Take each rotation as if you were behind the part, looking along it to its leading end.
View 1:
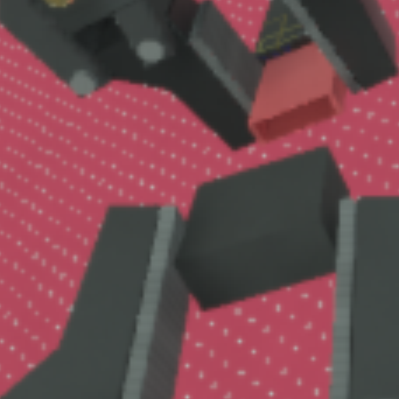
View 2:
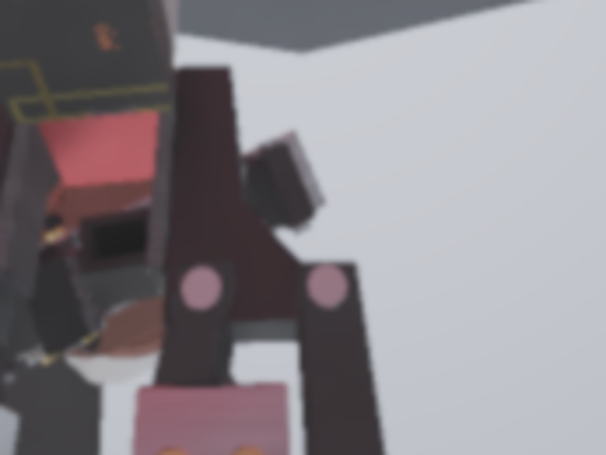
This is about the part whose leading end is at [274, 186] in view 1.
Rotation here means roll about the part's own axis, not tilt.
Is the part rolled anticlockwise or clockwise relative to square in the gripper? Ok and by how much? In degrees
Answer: anticlockwise, 16.6 degrees
